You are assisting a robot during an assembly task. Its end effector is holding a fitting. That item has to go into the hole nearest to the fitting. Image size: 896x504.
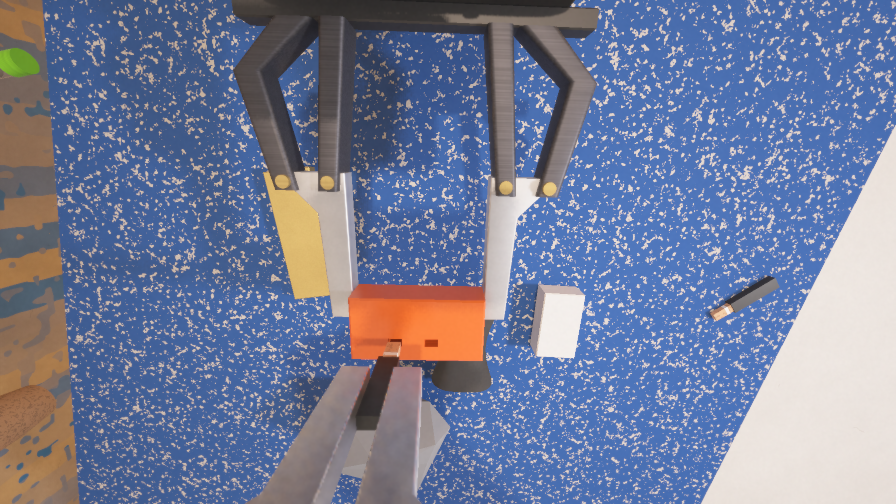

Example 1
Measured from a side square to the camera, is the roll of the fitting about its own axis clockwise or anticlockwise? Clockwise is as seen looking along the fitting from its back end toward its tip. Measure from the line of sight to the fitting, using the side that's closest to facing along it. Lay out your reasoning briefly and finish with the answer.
Across its tip, its midline runs from (387, 345) to (400, 345)
Square to the camera, that would run from (387, 343) to (400, 347)
So it's rolled about 17° anticlockwise
=> Anticlockwise
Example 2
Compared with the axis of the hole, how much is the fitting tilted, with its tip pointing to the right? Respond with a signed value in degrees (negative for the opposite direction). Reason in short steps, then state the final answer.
Tip at (394, 345)
30 mm back along its center line: (377, 399)
If it were straight, that would be at (377, 399)
The difference has a component of 0.0 px to the left
At about 3.52 px/mm, that's 0.0 / 3.52 = 0.0 mm
Its back end leans asin(0.0 / 30) = 0° that way
=> 0
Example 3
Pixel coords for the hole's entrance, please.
(395, 342)
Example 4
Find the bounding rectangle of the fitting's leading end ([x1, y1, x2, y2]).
[387, 341, 401, 349]
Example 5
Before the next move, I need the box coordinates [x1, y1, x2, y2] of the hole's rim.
[388, 338, 402, 346]
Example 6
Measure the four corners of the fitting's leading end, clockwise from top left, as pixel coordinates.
(387, 341), (400, 342), (401, 349), (387, 348)
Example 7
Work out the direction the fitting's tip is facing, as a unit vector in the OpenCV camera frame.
[-0.02, -0.26, 0.97]
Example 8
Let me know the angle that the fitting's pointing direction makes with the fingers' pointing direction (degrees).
0°
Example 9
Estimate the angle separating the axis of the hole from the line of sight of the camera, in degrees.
30°
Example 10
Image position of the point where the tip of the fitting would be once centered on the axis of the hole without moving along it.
(394, 345)
